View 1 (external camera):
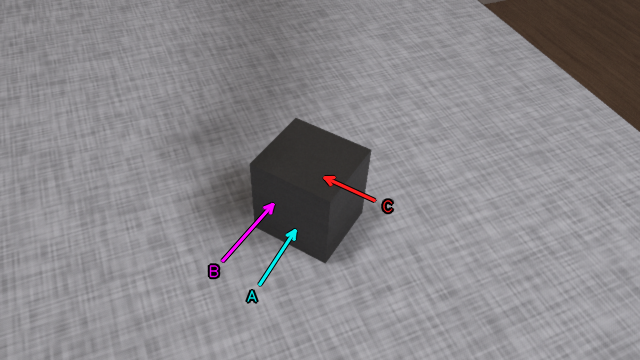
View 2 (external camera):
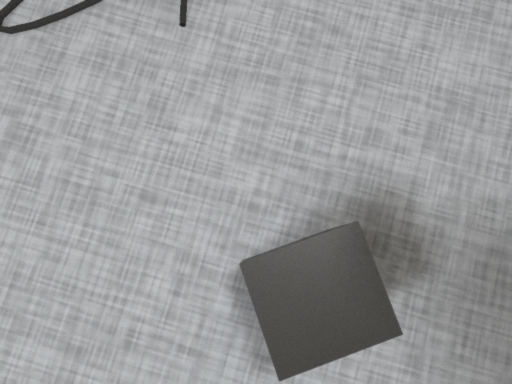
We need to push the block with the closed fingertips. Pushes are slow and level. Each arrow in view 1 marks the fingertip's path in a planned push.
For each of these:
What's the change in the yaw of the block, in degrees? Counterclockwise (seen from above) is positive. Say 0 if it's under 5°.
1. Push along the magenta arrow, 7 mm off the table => -40
